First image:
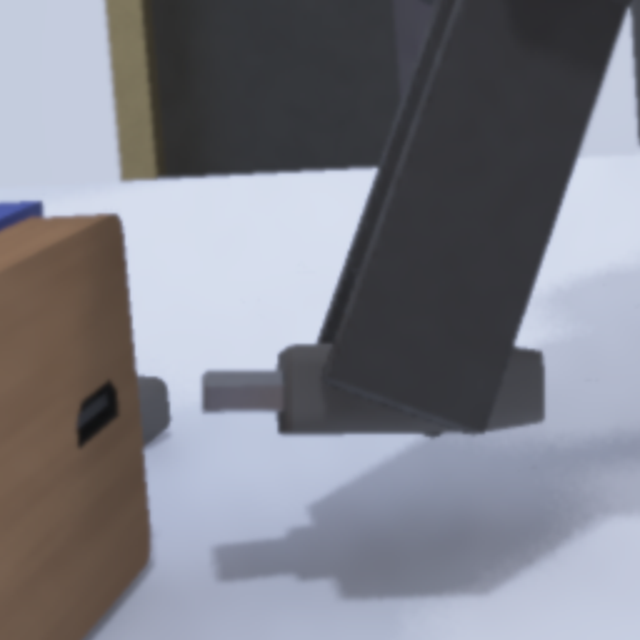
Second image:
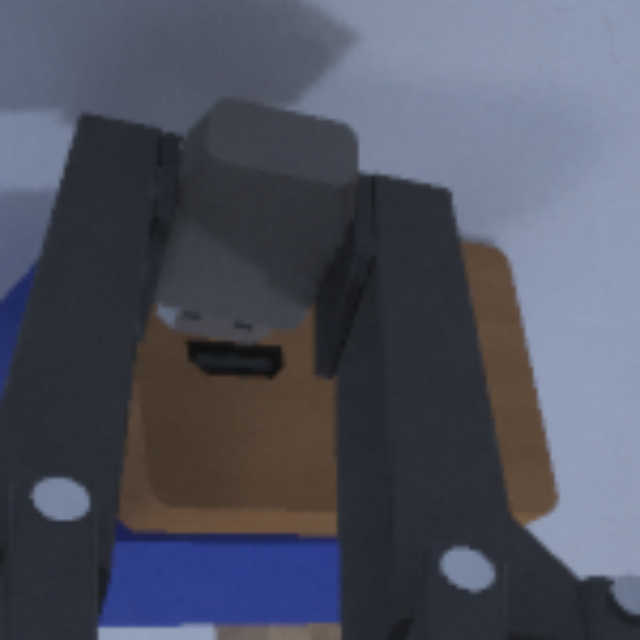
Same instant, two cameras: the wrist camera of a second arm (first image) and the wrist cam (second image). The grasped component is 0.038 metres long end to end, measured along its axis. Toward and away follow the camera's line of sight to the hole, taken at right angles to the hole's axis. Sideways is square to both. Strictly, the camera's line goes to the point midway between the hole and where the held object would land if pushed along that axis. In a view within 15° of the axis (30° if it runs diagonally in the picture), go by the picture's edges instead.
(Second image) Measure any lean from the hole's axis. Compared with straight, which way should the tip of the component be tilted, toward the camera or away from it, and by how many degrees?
Toward the camera, 10°
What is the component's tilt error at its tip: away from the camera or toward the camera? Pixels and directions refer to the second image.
The tip is off by 10° away from the camera.
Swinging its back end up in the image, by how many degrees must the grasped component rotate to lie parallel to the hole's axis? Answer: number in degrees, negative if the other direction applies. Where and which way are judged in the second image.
-14
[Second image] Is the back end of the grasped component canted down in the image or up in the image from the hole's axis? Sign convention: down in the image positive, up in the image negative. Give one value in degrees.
-14
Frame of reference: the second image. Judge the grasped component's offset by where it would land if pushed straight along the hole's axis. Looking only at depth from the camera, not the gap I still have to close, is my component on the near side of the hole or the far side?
It's on the near side.
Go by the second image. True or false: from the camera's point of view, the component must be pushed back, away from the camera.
True
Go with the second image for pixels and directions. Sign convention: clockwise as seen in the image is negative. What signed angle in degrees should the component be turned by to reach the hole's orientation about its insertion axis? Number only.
16
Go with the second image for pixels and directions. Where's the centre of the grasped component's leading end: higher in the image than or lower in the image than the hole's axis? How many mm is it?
5.5 mm higher
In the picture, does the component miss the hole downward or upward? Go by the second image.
It misses upward in the picture.
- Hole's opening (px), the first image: x=97, y=411
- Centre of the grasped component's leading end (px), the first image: x=202, y=392
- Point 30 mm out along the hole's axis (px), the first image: x=364, y=400
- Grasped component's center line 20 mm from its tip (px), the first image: x=376, y=390
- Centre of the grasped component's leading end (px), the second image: x=213, y=322
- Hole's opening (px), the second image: x=236, y=359
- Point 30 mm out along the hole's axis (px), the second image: x=363, y=262
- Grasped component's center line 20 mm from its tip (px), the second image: x=246, y=235
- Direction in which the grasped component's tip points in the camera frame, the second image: [-0.23, 0.51, 0.83]
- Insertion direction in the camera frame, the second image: [-0.51, 0.42, 0.75]
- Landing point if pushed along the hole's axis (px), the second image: x=177, y=351
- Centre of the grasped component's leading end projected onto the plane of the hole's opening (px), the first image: x=121, y=395
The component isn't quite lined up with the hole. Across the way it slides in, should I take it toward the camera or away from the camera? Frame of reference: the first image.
toward
